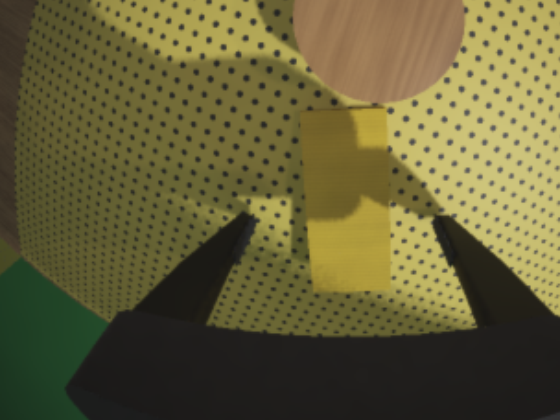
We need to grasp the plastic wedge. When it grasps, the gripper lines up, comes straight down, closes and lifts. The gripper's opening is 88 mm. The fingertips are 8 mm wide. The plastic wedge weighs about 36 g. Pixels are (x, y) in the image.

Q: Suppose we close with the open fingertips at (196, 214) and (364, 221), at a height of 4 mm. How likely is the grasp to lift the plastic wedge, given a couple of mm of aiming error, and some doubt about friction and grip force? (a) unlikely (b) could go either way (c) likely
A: a
